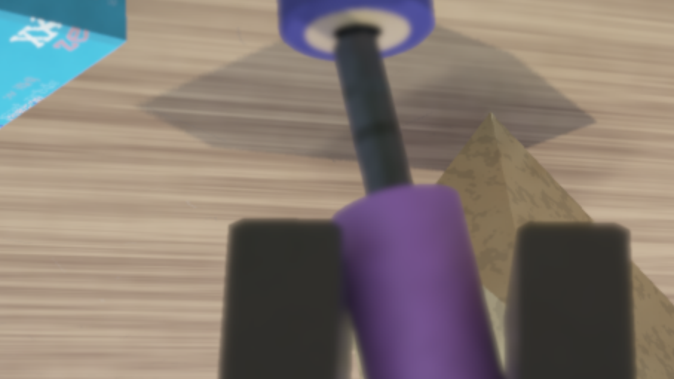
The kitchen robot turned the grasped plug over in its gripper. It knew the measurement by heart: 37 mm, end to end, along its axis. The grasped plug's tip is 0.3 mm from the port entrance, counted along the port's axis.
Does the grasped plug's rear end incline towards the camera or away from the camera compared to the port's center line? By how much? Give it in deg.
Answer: Towards, 2.0 degrees
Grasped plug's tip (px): [353, 38]
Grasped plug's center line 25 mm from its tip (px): [429, 357]
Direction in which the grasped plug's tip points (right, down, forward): [-0.24, -0.91, 0.33]
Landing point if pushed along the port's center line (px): [353, 34]
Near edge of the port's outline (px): [356, 21]
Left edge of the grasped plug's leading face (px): [337, 41]
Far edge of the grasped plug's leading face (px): [354, 45]
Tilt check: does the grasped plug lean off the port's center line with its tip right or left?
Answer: Left
